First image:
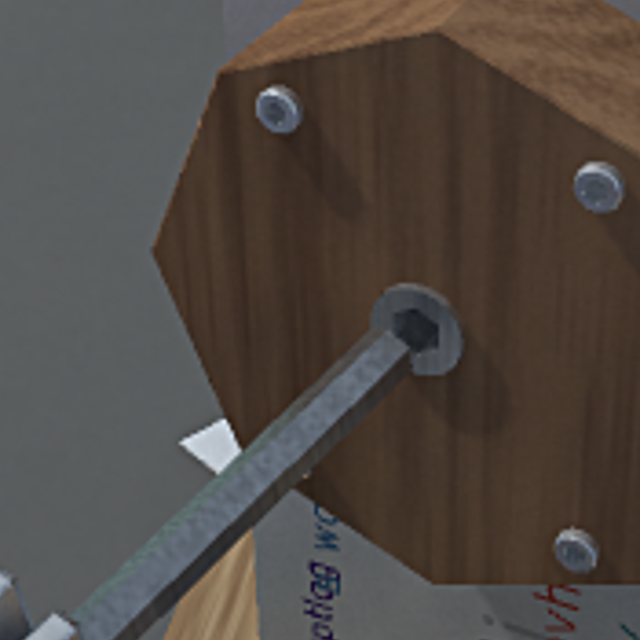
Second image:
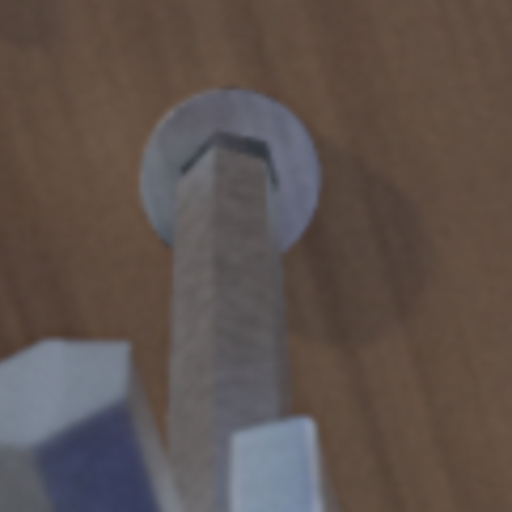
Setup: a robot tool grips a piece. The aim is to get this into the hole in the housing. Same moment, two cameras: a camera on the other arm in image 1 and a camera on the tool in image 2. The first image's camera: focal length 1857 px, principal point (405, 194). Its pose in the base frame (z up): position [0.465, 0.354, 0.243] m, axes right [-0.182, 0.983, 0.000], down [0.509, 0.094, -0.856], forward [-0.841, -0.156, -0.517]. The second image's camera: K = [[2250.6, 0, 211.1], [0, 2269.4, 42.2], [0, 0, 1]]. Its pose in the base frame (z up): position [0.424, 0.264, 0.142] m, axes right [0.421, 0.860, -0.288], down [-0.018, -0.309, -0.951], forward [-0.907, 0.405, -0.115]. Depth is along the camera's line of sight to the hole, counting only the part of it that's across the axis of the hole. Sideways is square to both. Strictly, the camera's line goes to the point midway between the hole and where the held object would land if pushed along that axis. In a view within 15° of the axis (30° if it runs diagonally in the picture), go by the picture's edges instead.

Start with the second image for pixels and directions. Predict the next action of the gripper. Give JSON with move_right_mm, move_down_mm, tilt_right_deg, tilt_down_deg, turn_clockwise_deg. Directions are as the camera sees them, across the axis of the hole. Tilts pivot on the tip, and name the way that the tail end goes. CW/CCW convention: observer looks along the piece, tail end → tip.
{"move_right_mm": 1.0, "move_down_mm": -0.2, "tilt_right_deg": 10, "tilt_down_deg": -16, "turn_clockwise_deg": 0}
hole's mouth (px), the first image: (416, 332)
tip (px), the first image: (394, 346)
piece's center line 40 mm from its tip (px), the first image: (152, 581)
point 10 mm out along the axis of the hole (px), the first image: (377, 378)
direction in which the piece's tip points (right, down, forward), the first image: [0.63, -0.57, 0.53]
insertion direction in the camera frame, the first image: [0.44, -0.47, 0.77]
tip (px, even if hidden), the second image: (227, 191)
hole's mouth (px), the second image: (231, 180)
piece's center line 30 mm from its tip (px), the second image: (231, 424)
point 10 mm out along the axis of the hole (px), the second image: (261, 201)
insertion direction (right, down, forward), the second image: [-0.17, -0.07, 0.98]
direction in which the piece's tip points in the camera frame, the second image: [0.00, -0.34, 0.94]
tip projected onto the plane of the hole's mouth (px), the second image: (217, 184)
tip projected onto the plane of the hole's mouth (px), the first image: (408, 329)

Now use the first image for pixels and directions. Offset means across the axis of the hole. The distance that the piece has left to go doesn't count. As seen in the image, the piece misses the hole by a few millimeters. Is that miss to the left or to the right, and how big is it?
To the left, 0.9 mm

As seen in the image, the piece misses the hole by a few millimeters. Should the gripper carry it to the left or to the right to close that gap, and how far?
To the right, 0.9 mm
